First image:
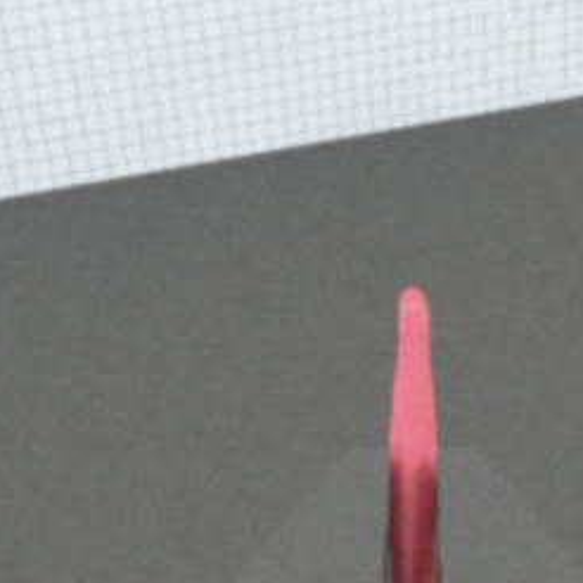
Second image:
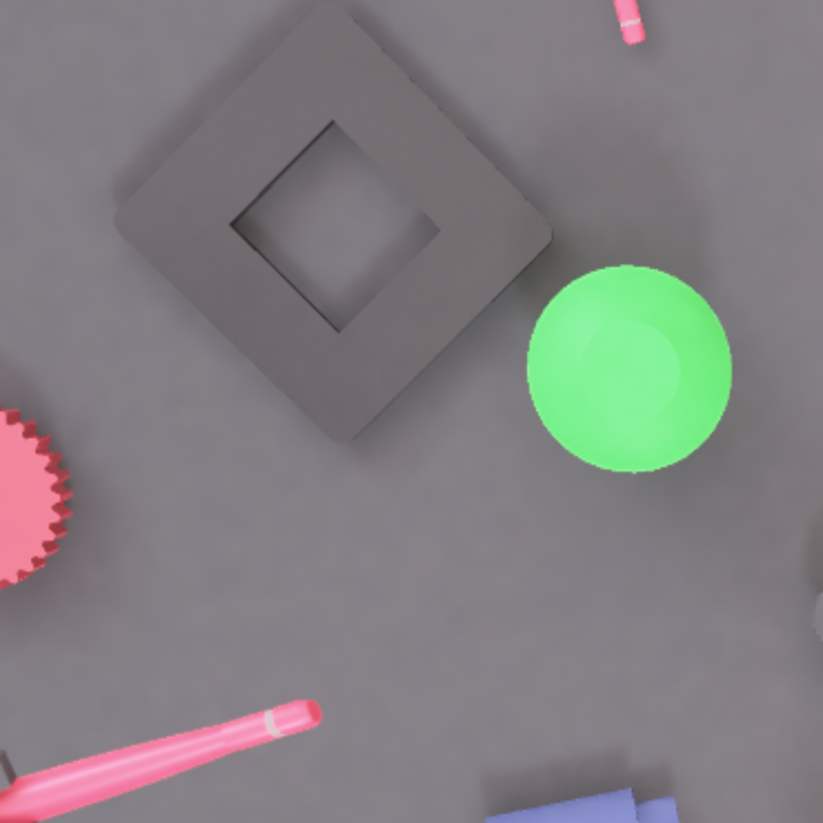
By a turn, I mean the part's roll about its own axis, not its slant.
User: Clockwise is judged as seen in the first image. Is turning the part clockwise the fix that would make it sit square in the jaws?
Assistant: Yes
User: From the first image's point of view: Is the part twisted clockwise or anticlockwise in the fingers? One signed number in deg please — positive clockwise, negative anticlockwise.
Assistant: -17
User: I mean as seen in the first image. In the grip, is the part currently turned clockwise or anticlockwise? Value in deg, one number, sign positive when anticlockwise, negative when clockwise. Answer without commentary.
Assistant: 17
